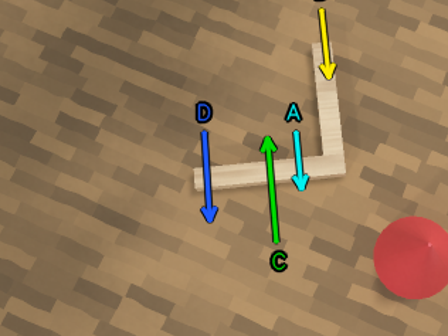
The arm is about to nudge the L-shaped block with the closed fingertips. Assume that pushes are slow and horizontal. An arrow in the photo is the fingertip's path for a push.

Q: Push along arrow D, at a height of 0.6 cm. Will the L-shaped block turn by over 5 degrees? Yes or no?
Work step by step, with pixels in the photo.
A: The push goes from [204, 132] to [209, 220].
In the photo, it goes mostly down.
The center of mass is at [296, 139].
The push's line passes left of the center of mass.
Pushing down, left of the center of mass, turns it counterclockwise.
Answer: Yes
